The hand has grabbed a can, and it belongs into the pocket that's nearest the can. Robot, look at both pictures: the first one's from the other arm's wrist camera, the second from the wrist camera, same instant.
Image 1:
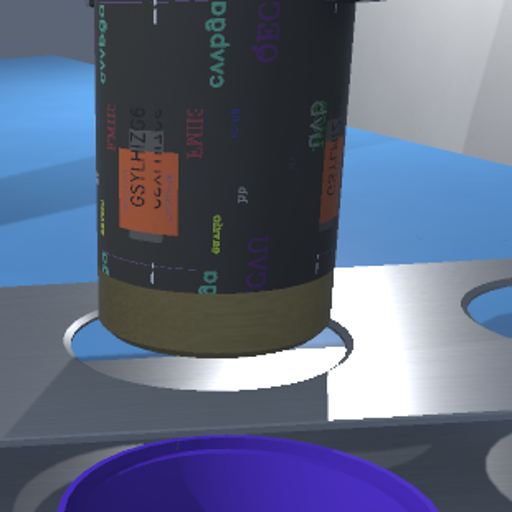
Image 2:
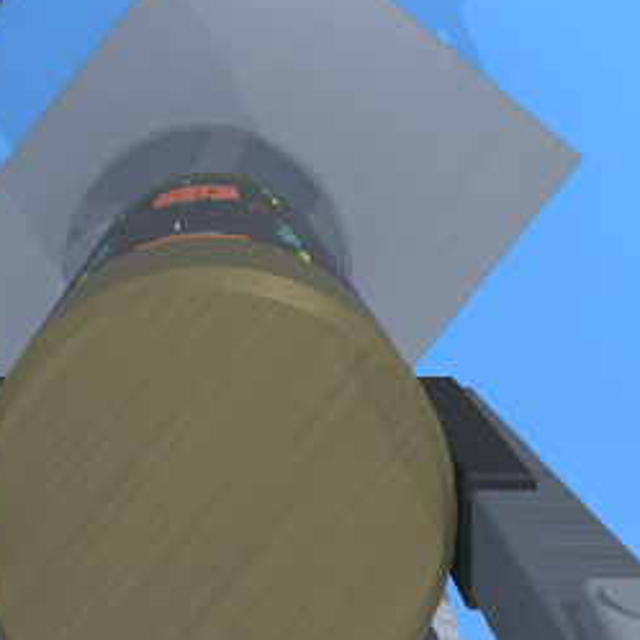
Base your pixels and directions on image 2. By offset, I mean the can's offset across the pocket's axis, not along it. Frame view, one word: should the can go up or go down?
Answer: up
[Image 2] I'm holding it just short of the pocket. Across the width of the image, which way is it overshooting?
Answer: To the right.
